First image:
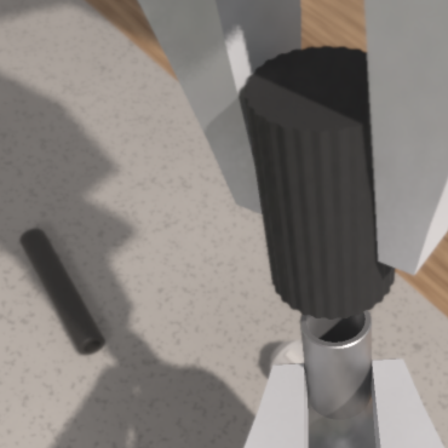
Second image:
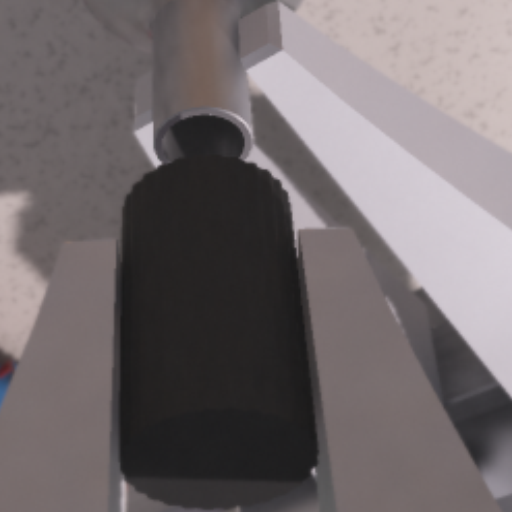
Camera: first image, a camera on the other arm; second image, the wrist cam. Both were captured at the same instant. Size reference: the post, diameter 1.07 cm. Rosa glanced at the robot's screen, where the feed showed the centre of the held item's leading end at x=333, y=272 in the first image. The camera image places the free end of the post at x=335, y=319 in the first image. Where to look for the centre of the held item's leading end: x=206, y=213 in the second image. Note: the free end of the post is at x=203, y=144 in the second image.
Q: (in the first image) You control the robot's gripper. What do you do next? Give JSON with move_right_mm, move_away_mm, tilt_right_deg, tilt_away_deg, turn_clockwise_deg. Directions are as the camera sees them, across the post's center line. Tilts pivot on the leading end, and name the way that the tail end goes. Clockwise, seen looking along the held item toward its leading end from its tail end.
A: {"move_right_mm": 0.0, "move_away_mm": 0.0, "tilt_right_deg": 0, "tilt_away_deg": 0, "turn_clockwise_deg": 0}
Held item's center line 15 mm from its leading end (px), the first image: x=328, y=185
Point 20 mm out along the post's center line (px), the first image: x=330, y=215
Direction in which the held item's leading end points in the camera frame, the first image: [0.03, 0.65, 0.76]
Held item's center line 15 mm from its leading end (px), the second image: x=212, y=334
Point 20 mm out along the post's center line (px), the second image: x=211, y=294
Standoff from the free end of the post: 10 mm
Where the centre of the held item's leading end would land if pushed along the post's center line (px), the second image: x=203, y=144
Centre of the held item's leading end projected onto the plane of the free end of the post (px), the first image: x=335, y=319
